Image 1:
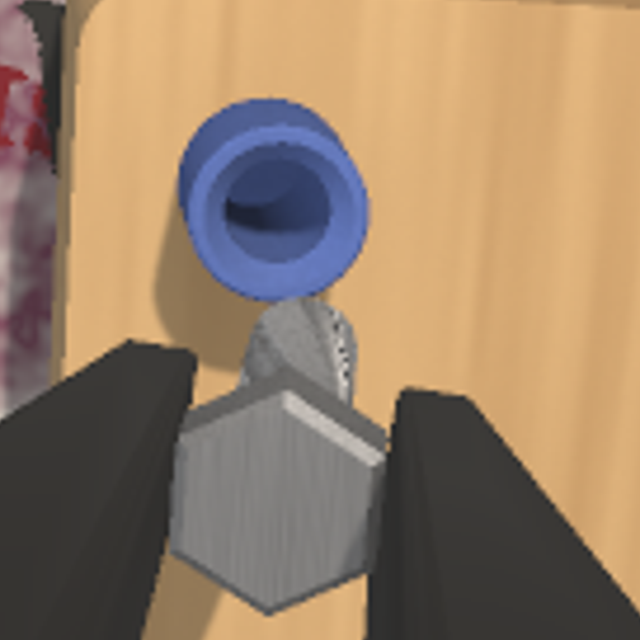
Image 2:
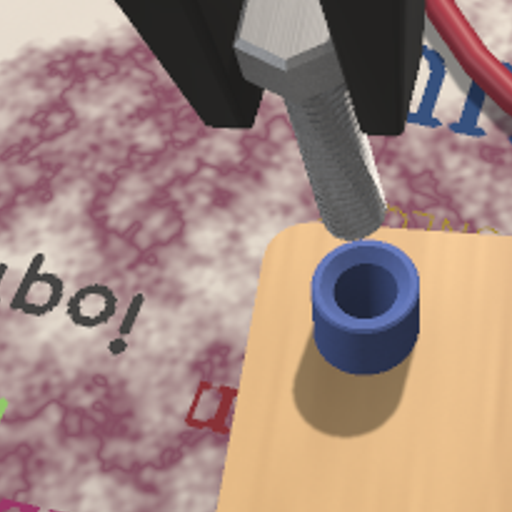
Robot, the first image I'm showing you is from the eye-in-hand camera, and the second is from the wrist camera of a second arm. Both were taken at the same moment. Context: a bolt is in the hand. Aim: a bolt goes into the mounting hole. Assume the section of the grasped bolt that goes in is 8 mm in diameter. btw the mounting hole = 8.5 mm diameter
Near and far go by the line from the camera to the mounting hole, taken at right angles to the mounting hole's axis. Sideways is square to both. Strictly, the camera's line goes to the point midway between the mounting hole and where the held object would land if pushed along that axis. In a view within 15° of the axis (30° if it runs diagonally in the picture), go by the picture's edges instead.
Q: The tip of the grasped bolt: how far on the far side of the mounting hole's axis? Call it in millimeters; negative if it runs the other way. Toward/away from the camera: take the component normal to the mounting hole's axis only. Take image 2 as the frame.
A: -4.2

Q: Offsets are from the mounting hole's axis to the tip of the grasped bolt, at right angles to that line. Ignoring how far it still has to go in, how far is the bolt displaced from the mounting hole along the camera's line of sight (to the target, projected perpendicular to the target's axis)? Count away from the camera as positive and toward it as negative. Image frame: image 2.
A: -4.2 mm

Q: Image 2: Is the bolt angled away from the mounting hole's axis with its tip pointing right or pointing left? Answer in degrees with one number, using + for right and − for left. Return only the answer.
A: 9

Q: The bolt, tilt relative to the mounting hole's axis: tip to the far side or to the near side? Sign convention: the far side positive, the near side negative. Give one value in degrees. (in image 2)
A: -2

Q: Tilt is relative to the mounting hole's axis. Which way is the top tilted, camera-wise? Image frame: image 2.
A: Away from the camera.
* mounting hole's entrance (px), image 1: (279, 216)
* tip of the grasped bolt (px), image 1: (302, 348)
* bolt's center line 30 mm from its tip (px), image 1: (281, 475)
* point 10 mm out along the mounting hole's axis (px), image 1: (294, 248)
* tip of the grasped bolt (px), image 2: (355, 215)
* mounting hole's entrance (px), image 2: (365, 284)
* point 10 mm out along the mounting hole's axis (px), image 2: (364, 241)
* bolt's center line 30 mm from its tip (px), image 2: (306, 54)
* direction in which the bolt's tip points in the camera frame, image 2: [0.08, 0.69, 0.72]
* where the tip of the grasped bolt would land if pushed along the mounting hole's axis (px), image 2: (358, 312)
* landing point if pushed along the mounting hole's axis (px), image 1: (270, 268)
